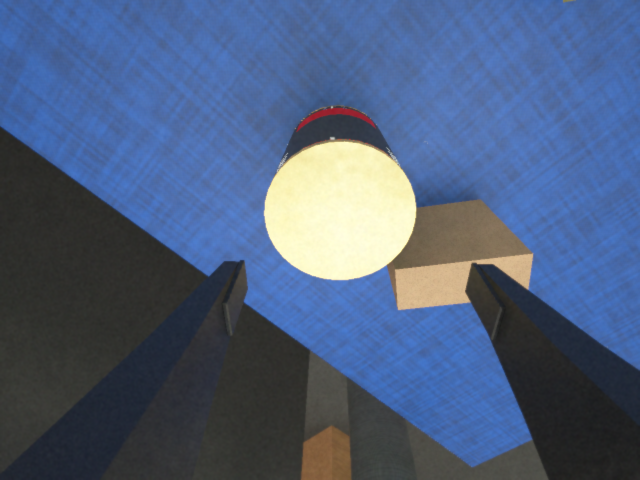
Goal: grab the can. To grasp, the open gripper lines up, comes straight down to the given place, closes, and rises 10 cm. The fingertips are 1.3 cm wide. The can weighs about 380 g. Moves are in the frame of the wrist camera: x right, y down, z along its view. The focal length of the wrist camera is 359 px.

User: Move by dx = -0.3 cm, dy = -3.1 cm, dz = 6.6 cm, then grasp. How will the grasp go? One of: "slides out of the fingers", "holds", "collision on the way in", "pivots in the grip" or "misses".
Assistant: holds

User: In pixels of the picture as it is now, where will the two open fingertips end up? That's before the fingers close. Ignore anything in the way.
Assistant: (265, 206) and (411, 207)

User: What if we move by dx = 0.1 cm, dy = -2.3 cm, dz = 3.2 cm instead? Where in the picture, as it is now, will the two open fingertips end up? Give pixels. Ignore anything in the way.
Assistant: (263, 217) and (440, 218)

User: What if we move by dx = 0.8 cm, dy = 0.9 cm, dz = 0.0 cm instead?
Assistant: (267, 297) and (488, 300)

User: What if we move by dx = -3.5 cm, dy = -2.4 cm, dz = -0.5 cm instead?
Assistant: (145, 208) and (373, 210)

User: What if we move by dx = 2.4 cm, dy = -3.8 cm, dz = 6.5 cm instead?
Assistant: (314, 192) and (462, 193)
